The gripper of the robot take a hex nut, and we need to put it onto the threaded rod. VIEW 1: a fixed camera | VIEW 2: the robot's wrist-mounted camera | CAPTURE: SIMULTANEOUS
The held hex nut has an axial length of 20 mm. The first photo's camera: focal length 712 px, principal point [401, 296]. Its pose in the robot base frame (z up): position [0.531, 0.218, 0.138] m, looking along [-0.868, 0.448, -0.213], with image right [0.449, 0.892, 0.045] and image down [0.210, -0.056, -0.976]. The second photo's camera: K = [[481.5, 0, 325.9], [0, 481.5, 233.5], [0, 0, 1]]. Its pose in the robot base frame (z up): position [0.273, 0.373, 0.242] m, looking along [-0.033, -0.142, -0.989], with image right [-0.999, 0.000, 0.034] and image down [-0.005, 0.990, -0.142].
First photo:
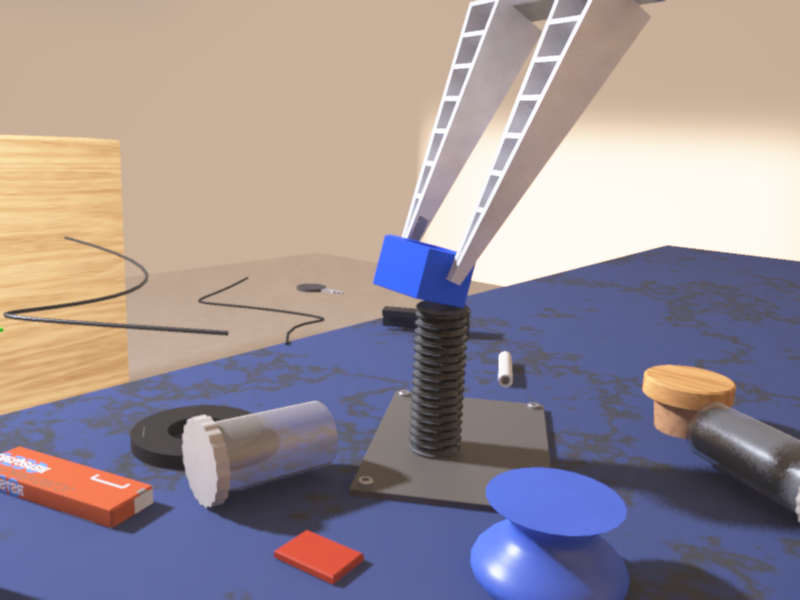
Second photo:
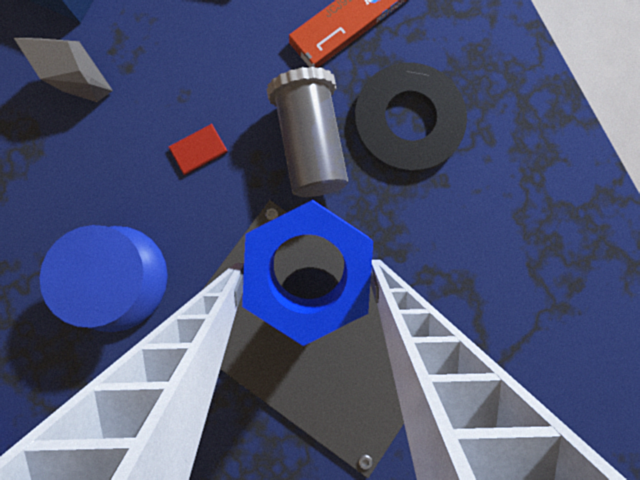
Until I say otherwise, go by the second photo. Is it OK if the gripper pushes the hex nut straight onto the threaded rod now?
No. Tilt the hex nut's rear end 12.8° toward the top of the picture, pivoting on its leading end. Move the hex nut 1 mm to the right and 12 mm toward the bottom of the picture. Then guide it straight on.
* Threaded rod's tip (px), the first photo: [442, 305]
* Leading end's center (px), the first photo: [419, 293]
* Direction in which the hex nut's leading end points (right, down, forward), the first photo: [-0.25, 0.96, 0.12]
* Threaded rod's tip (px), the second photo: [310, 299]
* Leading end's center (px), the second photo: [308, 264]
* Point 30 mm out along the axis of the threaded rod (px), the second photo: [310, 298]
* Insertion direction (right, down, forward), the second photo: [-0.03, 0.14, 0.99]
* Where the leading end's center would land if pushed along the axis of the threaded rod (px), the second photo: [308, 265]
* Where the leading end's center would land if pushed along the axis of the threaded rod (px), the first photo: [419, 307]
